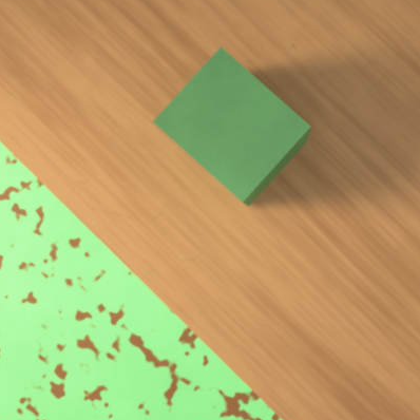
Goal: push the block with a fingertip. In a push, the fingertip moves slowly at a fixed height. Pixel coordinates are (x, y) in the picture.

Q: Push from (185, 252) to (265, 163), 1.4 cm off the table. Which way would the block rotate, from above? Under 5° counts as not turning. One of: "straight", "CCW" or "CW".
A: CCW
